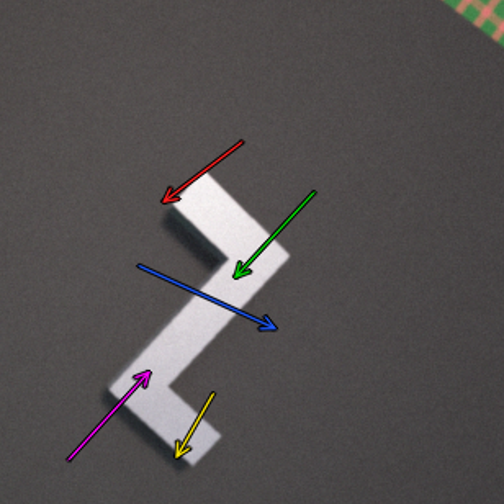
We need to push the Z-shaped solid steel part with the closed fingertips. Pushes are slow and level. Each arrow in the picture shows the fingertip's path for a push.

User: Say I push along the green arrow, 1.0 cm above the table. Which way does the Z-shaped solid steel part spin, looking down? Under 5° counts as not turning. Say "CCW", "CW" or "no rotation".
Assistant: no rotation
